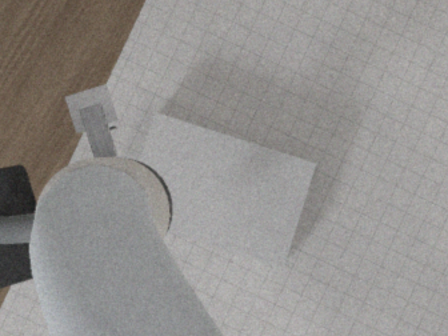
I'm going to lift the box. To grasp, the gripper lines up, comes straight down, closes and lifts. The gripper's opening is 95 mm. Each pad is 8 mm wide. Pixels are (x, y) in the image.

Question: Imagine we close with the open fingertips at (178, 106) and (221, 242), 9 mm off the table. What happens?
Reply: A finger hits the box on the way in.
